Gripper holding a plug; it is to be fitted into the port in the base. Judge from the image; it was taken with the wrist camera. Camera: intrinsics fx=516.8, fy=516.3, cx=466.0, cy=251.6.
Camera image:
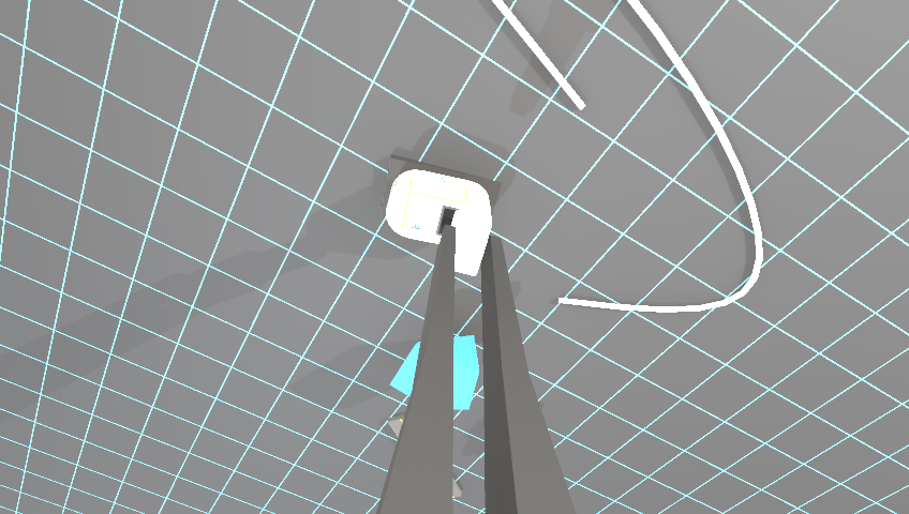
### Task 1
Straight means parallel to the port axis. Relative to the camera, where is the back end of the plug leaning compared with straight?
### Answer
Toward the camera
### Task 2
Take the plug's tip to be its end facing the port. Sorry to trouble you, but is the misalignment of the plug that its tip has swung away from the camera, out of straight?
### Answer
Yes
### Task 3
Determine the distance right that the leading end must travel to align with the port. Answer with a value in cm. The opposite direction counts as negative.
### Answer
-0.59
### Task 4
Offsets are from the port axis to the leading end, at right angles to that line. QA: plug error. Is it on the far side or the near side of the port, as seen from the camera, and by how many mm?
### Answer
Near side, 11.3 mm
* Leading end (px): (465, 219)
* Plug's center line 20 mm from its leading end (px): (466, 238)
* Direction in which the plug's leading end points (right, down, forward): [-0.01, -0.37, 0.93]
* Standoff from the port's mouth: 1.77 cm
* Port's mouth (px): (450, 222)
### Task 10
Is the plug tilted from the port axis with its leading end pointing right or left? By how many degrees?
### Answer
0°
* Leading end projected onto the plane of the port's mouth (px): (464, 197)
